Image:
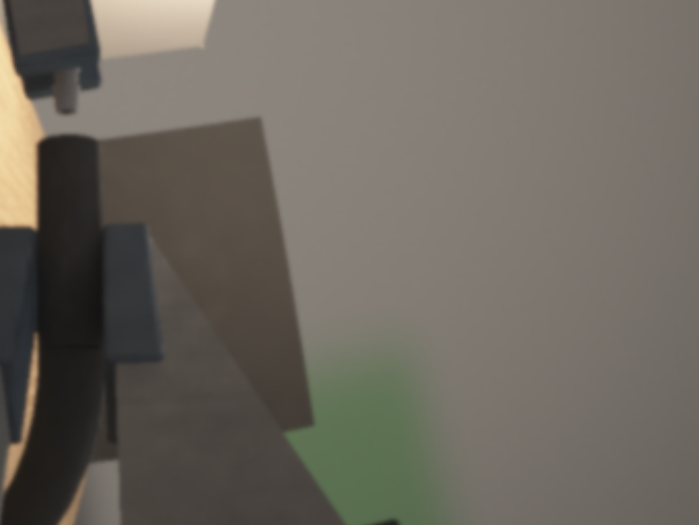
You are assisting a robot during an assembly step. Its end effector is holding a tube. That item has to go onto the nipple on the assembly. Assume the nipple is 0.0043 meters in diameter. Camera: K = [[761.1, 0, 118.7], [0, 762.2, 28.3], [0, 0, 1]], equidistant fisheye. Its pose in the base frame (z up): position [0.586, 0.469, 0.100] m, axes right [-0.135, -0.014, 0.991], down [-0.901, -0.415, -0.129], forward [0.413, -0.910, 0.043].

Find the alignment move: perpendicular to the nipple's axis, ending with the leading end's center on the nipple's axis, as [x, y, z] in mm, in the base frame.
[0.0, -2.7, -0.5]
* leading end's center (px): (68, 142)
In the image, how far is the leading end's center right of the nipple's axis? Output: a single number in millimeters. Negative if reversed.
0.3
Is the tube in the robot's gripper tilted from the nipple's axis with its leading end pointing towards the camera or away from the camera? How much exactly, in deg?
0°
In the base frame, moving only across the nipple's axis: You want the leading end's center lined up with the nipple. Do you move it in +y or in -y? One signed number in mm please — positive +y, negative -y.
-2.7
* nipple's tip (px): (66, 111)
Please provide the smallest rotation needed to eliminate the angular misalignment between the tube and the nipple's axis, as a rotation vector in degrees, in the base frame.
[0, 0, 0]
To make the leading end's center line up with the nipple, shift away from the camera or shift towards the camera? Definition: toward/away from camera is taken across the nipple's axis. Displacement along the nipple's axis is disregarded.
away
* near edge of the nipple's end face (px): (66, 108)
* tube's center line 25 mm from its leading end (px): (71, 315)
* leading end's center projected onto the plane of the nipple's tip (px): (68, 105)
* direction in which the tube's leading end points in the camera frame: [-0.03, -0.91, 0.41]
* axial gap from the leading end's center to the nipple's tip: 5.7 mm
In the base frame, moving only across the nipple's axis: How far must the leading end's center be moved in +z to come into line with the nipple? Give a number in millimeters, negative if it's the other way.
-0.5
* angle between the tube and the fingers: 53°
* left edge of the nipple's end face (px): (55, 111)
